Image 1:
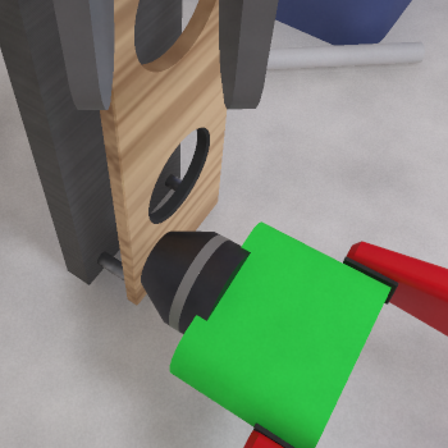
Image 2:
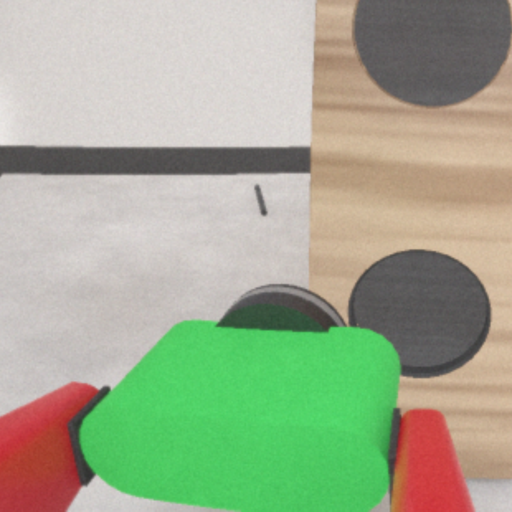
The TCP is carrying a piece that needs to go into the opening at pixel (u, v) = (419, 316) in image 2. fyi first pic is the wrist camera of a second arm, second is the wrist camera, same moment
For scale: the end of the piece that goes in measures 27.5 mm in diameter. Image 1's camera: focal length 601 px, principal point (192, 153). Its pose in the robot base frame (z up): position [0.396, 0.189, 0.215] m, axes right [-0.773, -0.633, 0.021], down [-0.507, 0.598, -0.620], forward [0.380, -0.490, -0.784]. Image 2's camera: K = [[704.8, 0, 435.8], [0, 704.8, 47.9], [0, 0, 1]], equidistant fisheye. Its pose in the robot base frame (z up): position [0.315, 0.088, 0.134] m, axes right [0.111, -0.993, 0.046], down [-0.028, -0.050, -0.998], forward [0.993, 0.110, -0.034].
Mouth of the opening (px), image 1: (180, 176)
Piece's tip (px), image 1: (158, 258)
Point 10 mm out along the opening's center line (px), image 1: (208, 191)
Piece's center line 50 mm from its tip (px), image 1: (325, 354)
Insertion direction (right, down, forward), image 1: [-0.83, -0.45, 0.33]
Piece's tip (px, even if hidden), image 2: (295, 326)
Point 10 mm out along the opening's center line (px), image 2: (417, 334)
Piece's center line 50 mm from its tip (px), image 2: (237, 443)
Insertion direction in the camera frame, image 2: [0.02, -0.03, 1.00]
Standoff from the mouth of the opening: 10.8 mm
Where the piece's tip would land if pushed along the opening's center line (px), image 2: (304, 308)
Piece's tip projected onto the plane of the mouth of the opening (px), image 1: (127, 239)
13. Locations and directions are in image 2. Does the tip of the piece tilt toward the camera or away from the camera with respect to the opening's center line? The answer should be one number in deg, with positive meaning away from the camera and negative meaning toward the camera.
2
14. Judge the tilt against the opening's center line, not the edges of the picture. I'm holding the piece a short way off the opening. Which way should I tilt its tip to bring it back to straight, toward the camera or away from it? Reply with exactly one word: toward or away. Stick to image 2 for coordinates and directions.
toward
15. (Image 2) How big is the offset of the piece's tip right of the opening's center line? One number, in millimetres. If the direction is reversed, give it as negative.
-25.7
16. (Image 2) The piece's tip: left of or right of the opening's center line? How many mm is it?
Left, 25.7 mm
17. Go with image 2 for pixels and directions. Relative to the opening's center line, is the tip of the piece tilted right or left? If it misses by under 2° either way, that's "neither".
neither
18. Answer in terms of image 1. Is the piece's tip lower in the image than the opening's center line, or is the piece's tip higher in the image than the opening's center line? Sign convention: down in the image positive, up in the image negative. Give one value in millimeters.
23.6
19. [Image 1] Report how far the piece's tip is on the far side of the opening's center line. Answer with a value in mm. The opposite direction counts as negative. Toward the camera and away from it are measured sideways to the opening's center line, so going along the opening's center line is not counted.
-12.1
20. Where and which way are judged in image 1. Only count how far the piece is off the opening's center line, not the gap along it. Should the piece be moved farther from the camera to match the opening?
Yes
